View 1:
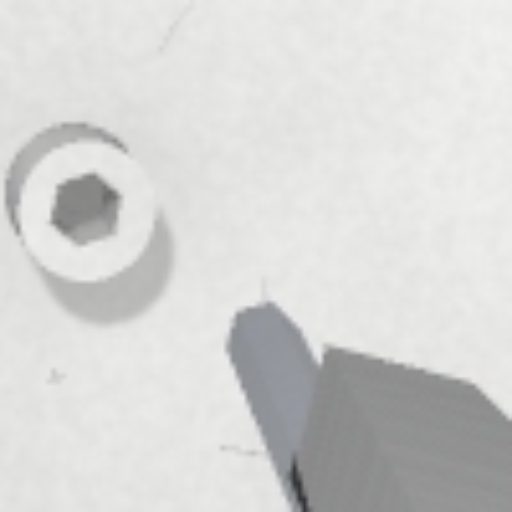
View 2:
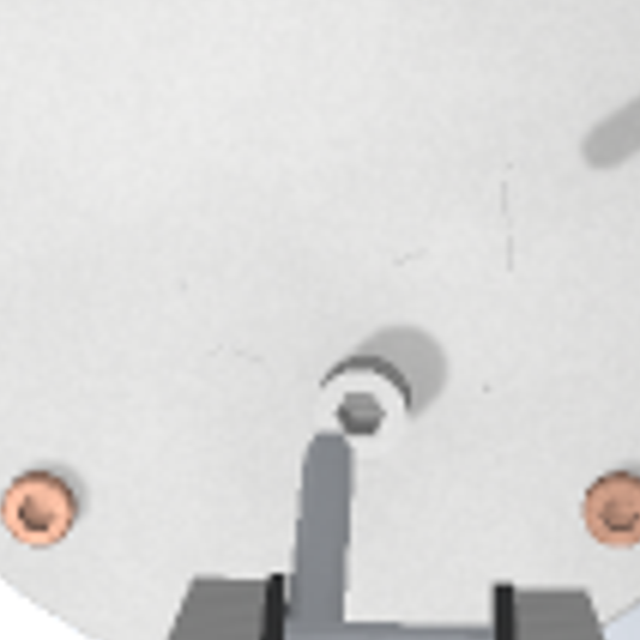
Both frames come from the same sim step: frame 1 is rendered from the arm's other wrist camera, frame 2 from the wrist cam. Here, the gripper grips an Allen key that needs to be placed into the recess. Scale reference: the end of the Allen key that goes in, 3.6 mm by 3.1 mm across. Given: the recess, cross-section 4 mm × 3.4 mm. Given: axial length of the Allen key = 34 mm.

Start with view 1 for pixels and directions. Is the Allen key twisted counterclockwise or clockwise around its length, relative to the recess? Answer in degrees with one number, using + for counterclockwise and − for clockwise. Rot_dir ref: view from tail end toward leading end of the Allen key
-3

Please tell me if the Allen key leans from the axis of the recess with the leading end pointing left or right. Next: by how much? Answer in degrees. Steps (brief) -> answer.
Leading end at (262, 337)
10 mm back along its center line: (294, 409)
If it were straight, that would be at (316, 399)
The difference has a component of 21.4 px left
At about 22.37 px/mm, that's 21.4 / 22.37 = 1.0 mm
Its tail end leans asin(1.0 / 10) = 6° that way, so its leading end points right
So: 6° right

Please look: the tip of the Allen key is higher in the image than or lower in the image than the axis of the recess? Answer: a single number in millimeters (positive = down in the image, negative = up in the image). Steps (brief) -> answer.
Leading end at (262, 337), recess at (87, 211)
Gap along the axis ≈ 22.6 mm
Pushed straight in, it lands at (163, 222)
Its miss has a component of 13.0 px down in the image
Scale that way ≈ 18.88 px/mm
Offset = 13.0 / 18.88 = 0.7 mm
So: +0.7

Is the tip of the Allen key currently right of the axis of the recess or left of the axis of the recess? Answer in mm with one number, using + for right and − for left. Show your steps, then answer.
Leading end at (262, 337), recess at (87, 211)
Gap along the axis ≈ 22.6 mm
Pushed straight in, it lands at (163, 222)
Its miss has a component of 75.9 px right
Scale that way ≈ 18.41 px/mm
Offset = 75.9 / 18.41 = 4.1 mm
So: +4.1
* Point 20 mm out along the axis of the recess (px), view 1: (164, 309)
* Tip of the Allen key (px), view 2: (329, 451)
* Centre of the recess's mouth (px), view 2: (360, 415)
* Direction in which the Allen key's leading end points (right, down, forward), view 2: [-0.01, -0.44, 0.90]
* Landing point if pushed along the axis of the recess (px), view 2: (357, 364)
